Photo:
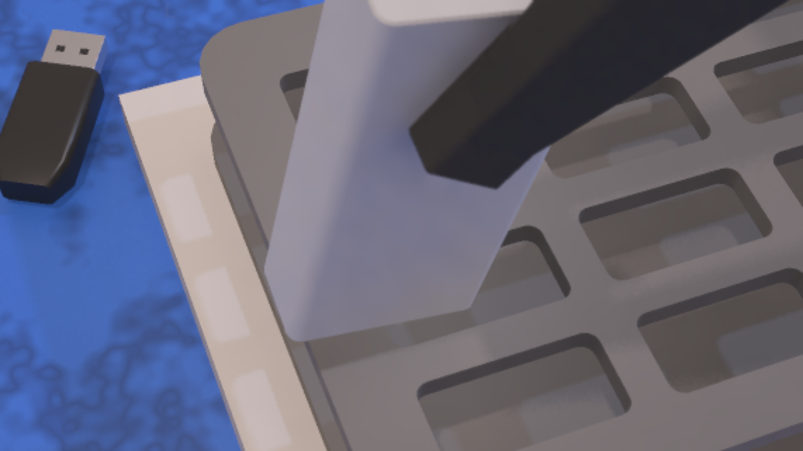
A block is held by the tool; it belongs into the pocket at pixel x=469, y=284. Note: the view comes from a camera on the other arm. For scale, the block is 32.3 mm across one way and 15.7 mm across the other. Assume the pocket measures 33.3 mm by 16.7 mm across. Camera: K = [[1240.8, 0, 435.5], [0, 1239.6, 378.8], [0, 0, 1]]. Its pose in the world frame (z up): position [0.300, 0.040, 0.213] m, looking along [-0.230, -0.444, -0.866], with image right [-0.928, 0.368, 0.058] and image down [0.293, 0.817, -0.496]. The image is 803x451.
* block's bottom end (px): (369, 286)
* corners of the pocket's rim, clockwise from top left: (362, 272), (536, 222), (575, 295), (396, 350)
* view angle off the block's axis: 36°
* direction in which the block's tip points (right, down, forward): [-0.24, 0.48, 0.84]
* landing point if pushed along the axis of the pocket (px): (368, 318)
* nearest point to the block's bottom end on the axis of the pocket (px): (473, 251)
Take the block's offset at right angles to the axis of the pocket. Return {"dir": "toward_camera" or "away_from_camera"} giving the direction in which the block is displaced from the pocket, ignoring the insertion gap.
{"dir": "toward_camera"}
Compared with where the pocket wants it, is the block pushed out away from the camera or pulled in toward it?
Pulled in
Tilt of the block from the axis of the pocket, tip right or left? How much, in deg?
left, 11°
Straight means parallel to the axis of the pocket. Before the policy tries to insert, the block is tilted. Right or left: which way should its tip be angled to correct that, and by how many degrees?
Right, 11 degrees
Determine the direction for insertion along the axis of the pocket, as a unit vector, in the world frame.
[0.00, 0.00, -1.00]
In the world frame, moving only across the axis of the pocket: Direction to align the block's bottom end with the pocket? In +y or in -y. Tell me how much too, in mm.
-y, 0.7 mm
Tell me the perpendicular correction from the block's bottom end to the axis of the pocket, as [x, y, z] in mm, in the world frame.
[-18.7, -0.7, 0.0]
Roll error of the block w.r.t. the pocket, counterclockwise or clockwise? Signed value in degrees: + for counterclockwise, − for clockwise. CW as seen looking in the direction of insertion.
-1
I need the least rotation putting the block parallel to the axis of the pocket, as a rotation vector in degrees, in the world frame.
[4, 10, 0]
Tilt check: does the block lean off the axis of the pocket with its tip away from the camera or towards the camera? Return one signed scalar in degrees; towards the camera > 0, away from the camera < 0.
1
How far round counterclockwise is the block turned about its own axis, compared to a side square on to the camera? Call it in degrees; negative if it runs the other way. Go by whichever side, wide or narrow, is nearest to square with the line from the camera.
36
